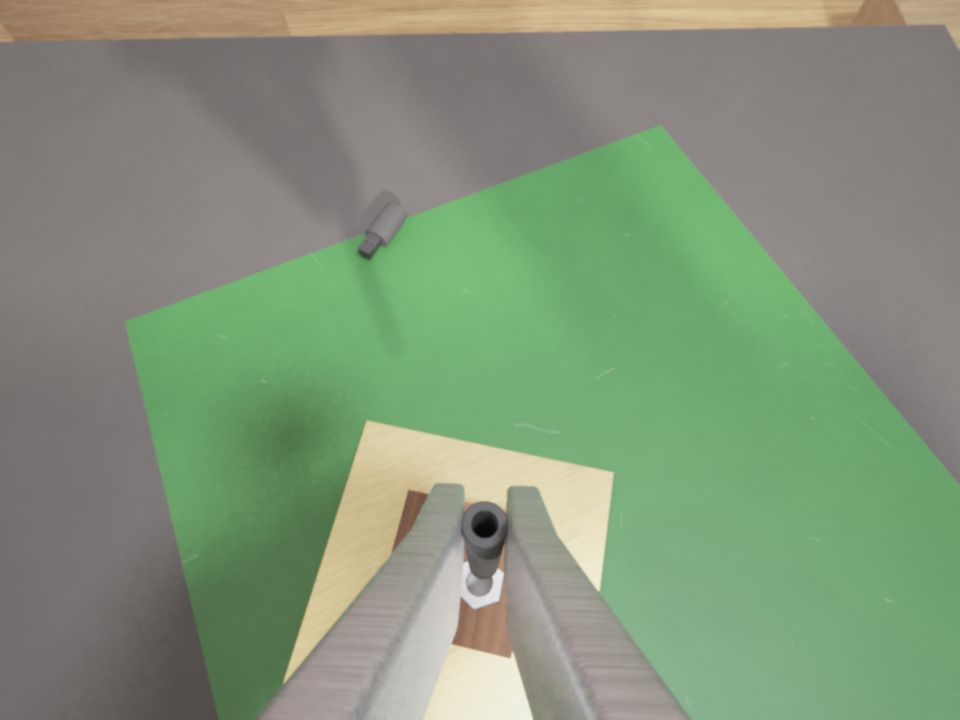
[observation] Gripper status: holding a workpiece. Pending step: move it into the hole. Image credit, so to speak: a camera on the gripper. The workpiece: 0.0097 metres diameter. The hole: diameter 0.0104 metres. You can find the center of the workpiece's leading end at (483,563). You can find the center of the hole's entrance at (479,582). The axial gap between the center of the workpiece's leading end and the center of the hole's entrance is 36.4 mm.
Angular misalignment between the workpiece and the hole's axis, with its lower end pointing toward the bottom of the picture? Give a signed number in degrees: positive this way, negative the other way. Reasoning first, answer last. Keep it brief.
Lower end at (483,563)
50 mm back along its center line: (484,540)
If it were straight, that would be at (484,539)
The difference has a component of 0.2 px toward the bottom of the picture
At about 4.34 px/mm, that's 0.2 / 4.34 = 0.0 mm
Its rear end leans asin(0.0 / 50) = 0° that way
=> 0
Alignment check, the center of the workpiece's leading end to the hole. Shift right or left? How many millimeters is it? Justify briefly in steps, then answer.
Lower end at (483,563), hole at (479,582)
Gap along the axis ≈ 36.4 mm
Pushed straight in, it lands at (483,574)
Its miss has a component of 3.8 px right
Scale that way ≈ 2.68 px/mm
Offset = 3.8 / 2.68 = 1.4 mm
=> Left, 1.4 mm
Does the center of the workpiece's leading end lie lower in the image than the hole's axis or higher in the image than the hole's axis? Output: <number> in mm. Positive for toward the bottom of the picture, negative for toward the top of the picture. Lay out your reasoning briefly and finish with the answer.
Lower end at (483,563), hole at (479,582)
Gap along the axis ≈ 36.4 mm
Pushed straight in, it lands at (483,574)
Its miss has a component of 7.9 px toward the top of the picture
Scale that way ≈ 2.86 px/mm
Offset = 7.9 / 2.86 = 2.8 mm
=> -2.8
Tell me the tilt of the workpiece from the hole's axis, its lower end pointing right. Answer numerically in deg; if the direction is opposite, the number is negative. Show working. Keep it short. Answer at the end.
Lower end at (483,563)
50 mm back along its center line: (484,540)
If it were straight, that would be at (484,539)
The difference has a component of 0.0 px left
At about 4.19 px/mm, that's 0.0 / 4.19 = 0.0 mm
Its rear end leans asin(0.0 / 50) = 0° that way
=> 0
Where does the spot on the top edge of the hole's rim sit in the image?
(479,567)
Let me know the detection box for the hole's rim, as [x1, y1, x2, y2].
[465, 567, 493, 597]
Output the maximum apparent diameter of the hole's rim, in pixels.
30 px
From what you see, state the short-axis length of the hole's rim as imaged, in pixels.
28 px
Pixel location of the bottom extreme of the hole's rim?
(479,597)
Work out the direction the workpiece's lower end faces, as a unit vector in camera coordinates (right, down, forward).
[0.00, 0.43, 0.90]
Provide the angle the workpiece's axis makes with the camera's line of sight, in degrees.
6°
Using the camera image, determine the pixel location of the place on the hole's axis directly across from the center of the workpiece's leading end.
(479,572)
